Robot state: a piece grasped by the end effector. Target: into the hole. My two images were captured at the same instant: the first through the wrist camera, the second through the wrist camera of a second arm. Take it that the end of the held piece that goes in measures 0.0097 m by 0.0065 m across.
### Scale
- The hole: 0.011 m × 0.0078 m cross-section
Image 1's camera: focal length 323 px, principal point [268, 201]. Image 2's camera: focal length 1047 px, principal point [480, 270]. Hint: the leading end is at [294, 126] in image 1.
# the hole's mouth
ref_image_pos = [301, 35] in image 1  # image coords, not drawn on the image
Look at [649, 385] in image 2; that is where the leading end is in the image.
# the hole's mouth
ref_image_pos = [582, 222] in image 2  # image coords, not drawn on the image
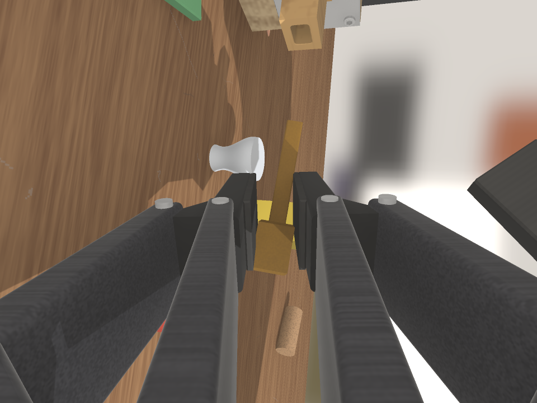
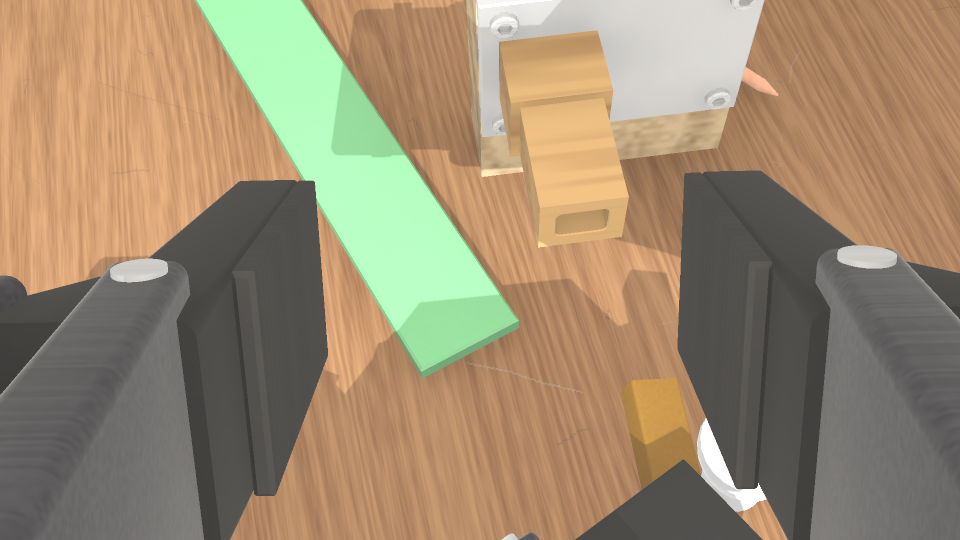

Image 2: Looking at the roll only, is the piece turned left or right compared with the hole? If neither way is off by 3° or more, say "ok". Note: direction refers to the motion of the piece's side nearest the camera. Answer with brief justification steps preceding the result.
Across its leading end, its midline runs from [625, 386] to [672, 384]
Matched to the hole, that would run from [624, 389] to [673, 382]
So it's rolled about 14° right
Answer: right
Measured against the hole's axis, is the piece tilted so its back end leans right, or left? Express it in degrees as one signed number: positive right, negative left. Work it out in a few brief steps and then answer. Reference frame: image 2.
Leading end at [649, 385]
10 mm back along its center line: [660, 435]
If it were straight, that would be at [660, 434]
The difference has a component of 0.5 px left
At about 5.42 px/mm, that's 0.5 / 5.42 = 0.1 mm
Its back end leans asin(0.1 / 10) = 1° that way, so its leading end points right
Answer: -1
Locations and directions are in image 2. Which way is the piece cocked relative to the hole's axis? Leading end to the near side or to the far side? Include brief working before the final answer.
If it were straight, the piece would be seen about 67° from end-on
It's seen about 70° from end-on
Its back end leans 70 - 67 = 3° to the far side, so its leading end points to the near side
Answer: near side
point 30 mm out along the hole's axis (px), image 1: [293, 99]
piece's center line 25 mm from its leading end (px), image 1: [284, 184]
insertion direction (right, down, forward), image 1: [0.13, -0.97, 0.20]
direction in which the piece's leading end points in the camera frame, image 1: [0.18, -0.97, 0.19]
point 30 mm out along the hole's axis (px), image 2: [610, 350]
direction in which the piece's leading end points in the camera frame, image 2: [-0.14, -0.88, 0.46]
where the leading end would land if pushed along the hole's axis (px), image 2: [609, 219]
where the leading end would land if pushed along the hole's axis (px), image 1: [303, 44]
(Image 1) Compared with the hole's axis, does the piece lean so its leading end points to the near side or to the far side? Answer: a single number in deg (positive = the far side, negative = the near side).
-1
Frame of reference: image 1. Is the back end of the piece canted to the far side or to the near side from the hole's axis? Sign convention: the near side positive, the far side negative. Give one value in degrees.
-1
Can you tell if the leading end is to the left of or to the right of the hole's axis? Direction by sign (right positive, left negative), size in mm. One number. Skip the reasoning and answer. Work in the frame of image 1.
+1.5
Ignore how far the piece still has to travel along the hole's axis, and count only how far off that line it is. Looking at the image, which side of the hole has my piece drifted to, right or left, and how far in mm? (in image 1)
Right, 1.5 mm
